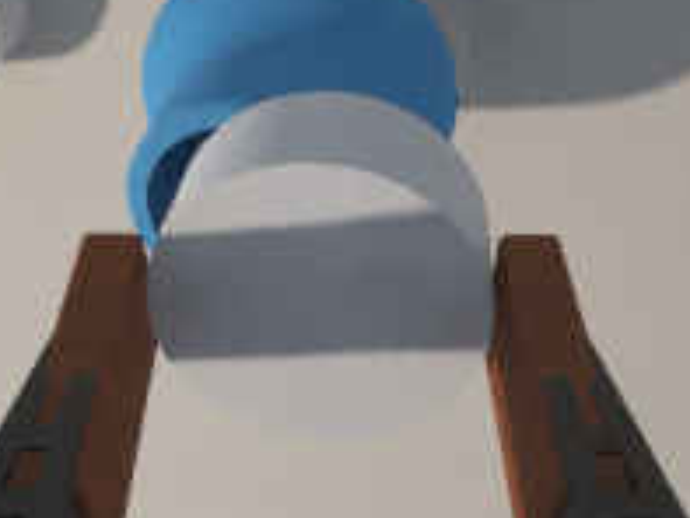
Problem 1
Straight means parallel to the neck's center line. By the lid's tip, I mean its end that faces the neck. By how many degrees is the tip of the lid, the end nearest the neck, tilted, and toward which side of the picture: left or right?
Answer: 3° to the left
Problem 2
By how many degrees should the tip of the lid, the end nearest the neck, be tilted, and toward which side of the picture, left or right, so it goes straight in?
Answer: 3° to the right
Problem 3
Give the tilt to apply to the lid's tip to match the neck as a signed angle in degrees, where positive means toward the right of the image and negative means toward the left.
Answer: +3°
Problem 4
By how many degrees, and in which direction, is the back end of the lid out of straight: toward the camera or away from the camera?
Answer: 6°, toward the camera
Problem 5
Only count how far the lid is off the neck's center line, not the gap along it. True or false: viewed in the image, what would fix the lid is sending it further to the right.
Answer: False
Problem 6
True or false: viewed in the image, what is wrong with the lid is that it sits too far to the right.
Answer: True
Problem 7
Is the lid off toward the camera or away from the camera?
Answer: toward the camera
